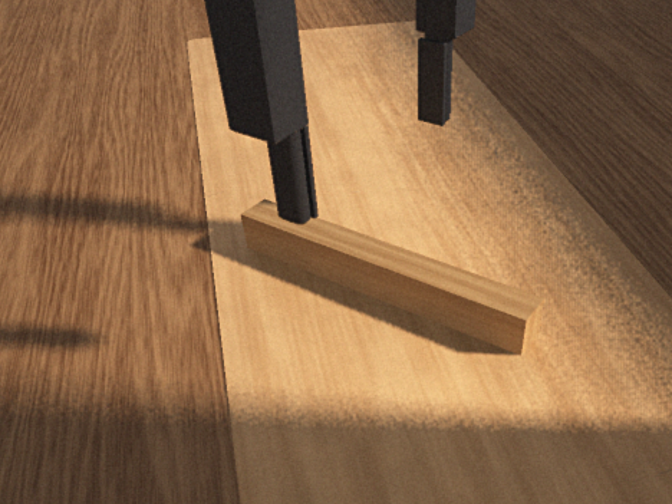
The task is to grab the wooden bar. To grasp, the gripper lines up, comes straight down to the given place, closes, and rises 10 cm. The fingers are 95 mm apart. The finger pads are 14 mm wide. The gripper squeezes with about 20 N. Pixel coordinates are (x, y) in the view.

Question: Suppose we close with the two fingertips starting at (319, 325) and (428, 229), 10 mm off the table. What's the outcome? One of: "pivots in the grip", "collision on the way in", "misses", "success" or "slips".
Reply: success
